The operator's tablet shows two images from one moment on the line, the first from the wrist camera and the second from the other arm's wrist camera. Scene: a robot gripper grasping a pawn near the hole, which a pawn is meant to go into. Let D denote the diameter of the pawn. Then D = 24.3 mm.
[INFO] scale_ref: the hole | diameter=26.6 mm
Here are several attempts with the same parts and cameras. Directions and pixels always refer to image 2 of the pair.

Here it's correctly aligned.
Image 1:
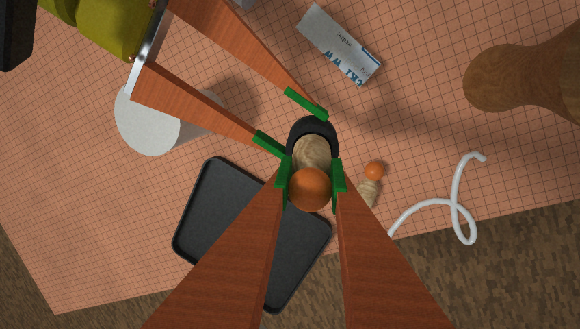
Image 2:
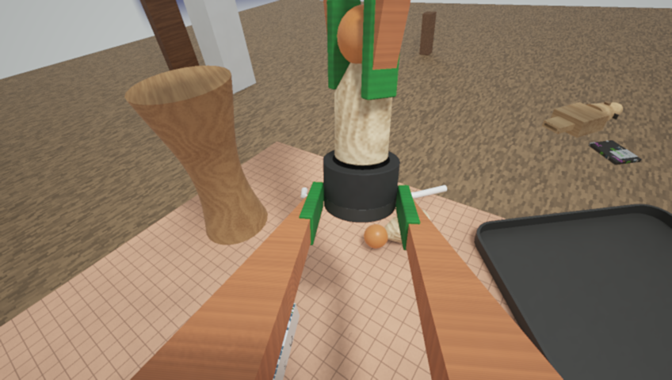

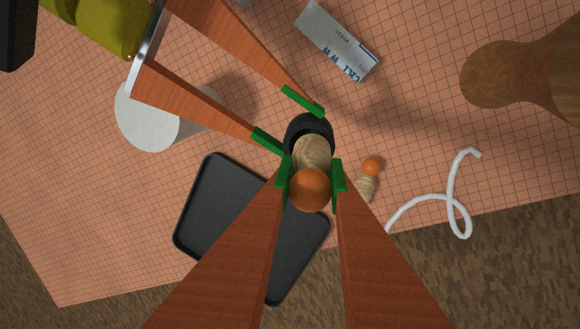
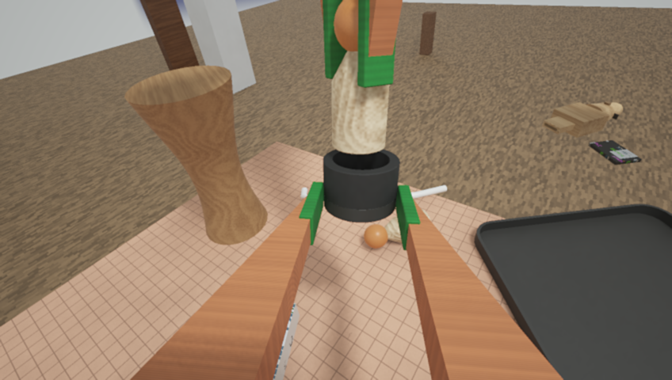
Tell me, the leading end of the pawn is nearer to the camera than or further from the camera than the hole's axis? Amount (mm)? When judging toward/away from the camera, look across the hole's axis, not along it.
Further, 2.0 mm
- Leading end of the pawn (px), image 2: [358, 145]

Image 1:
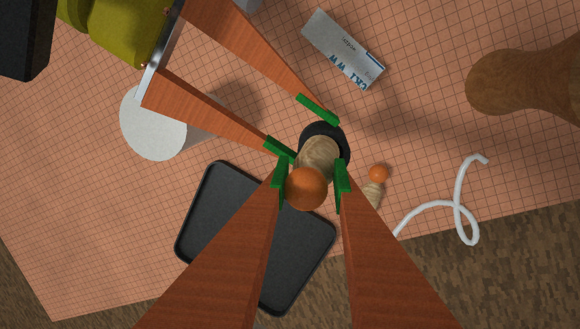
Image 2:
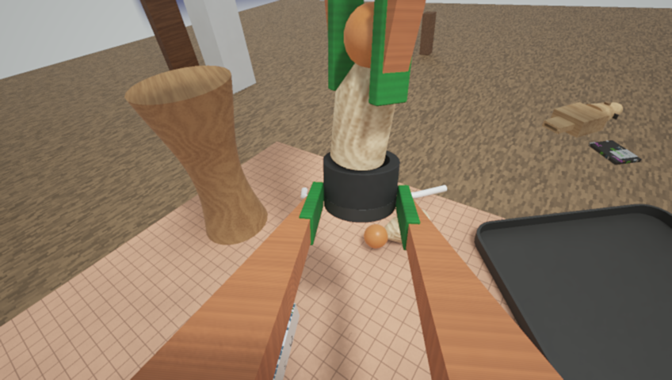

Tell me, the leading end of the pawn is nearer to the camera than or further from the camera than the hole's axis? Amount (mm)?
Nearer, 3.7 mm
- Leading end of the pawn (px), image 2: [357, 156]

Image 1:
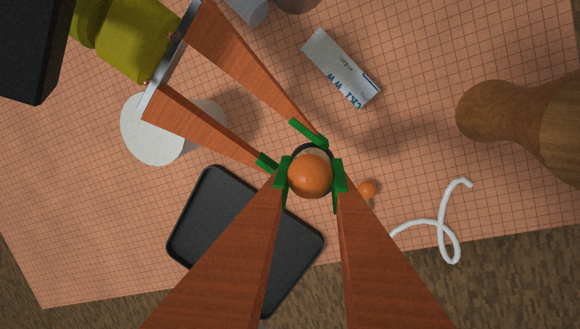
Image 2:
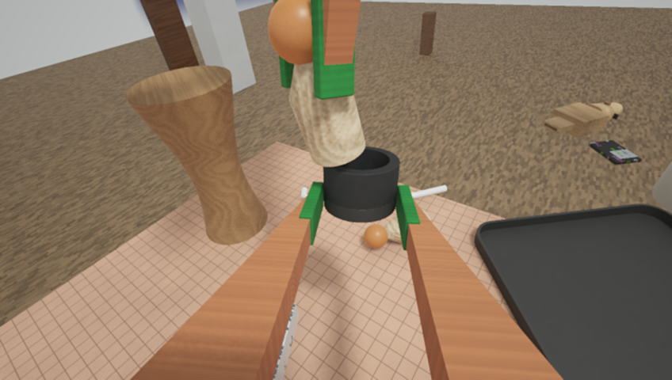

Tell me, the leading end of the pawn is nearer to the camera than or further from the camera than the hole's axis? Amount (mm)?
Nearer, 7.1 mm
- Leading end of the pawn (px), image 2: [338, 150]
